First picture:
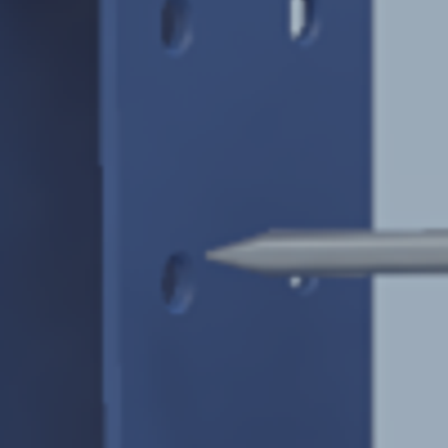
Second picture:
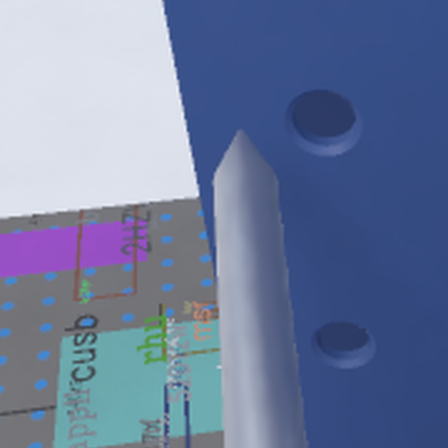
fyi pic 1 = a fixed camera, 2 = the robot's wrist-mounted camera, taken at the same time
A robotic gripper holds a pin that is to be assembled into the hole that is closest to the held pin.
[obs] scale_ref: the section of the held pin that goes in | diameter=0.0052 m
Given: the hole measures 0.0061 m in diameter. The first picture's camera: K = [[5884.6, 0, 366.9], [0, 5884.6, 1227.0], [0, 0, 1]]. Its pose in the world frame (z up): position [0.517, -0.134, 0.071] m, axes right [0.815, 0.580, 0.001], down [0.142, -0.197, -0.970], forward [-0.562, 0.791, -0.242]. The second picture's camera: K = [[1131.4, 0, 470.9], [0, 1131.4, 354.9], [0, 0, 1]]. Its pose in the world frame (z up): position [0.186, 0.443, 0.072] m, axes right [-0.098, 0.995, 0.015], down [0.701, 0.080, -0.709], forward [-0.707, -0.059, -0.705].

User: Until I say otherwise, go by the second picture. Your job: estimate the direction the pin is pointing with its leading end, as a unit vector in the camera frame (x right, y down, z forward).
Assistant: [-0.19, -0.67, 0.72]

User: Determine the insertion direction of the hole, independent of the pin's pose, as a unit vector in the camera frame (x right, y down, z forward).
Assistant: [0.00, -0.71, 0.71]

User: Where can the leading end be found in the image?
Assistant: [241, 133]

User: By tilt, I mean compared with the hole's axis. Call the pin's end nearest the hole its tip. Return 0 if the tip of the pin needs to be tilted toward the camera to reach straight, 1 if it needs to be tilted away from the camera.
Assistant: 0

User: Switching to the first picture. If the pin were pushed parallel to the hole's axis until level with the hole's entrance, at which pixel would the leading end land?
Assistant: [150, 252]

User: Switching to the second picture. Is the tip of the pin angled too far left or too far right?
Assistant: Too far left

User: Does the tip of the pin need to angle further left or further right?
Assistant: Further right

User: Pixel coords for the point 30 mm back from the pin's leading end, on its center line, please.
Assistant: [259, 360]

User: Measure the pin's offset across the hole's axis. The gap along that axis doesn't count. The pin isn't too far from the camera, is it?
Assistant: No, it isn't.

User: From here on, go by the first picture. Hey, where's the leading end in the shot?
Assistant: [206, 255]

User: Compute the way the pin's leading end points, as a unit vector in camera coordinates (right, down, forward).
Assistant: [-0.94, -0.04, 0.33]

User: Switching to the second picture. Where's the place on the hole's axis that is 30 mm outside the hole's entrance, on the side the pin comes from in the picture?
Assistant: [288, 341]

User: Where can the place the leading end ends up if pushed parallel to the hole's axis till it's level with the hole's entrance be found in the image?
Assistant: [253, 87]

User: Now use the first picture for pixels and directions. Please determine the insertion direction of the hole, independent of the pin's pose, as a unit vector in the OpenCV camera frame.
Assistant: [-0.87, -0.12, 0.48]

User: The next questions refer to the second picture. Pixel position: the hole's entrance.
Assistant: [323, 123]

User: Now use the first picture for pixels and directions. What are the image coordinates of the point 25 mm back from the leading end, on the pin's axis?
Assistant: [411, 252]

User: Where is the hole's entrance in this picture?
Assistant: [178, 282]

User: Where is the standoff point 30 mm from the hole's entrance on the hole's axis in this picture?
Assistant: [401, 293]

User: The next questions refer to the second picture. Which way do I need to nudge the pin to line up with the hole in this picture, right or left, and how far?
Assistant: Right, 7 mm

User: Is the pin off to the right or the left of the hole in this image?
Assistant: The left

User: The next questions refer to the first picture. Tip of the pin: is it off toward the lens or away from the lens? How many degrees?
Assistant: Toward the lens, 10°
